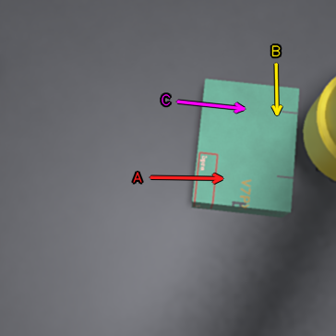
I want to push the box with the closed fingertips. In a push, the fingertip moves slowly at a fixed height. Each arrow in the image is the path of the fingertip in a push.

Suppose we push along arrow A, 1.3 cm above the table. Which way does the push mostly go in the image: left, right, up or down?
right

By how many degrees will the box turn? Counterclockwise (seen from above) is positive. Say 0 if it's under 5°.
9
